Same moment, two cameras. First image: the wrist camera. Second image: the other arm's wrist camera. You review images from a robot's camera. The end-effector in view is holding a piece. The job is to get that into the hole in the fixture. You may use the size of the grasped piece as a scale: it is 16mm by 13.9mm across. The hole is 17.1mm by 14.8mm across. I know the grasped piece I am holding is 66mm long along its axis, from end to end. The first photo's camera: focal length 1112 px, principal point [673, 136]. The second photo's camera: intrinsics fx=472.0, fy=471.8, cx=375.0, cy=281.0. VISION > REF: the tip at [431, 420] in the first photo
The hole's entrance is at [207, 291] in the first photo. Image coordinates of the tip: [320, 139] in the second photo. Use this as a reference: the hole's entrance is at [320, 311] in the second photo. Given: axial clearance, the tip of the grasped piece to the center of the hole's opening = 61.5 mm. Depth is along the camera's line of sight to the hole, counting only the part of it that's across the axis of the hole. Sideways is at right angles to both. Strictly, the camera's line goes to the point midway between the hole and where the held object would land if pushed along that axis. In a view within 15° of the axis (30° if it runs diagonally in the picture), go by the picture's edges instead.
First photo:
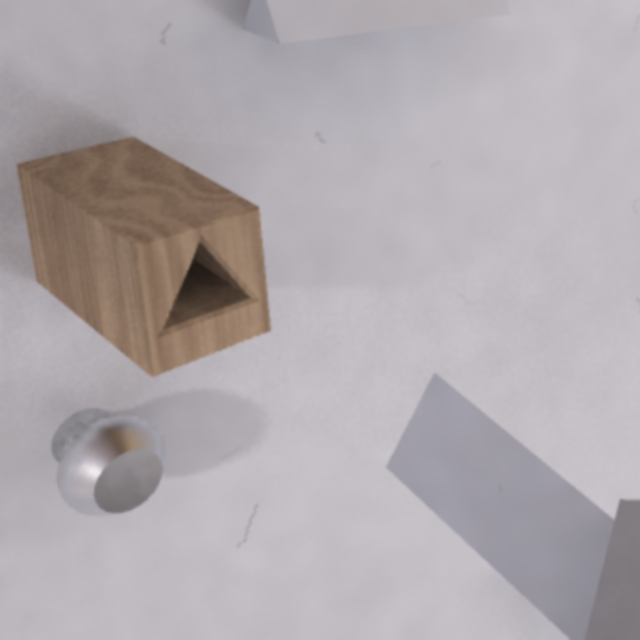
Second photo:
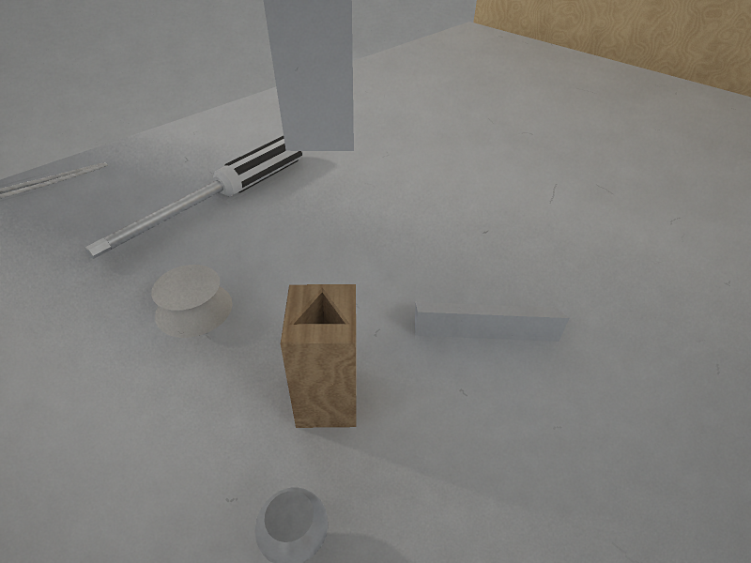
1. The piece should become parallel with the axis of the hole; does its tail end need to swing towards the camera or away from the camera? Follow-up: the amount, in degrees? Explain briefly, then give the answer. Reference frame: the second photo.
If it were straight, the piece would be seen about 63° from end-on
It's seen about 55° from end-on
Its tail end leans 63 - 55 = 8° towards the camera, so its tip points away from the camera
Answer: away, 8°
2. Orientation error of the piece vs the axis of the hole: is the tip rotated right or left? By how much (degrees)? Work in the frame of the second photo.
right, 1°
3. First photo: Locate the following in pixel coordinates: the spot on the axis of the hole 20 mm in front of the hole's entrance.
[265, 330]
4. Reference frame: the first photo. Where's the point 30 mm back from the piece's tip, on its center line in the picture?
[565, 536]
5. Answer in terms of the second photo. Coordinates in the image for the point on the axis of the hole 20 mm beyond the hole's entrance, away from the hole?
[316, 266]
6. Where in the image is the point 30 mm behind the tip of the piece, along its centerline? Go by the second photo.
[310, 6]
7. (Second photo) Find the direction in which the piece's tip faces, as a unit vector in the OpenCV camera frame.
[-0.02, 0.61, 0.79]
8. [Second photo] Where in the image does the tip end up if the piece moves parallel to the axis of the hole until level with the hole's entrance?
[331, 311]
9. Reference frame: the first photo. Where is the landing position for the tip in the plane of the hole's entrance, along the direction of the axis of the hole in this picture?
[226, 284]
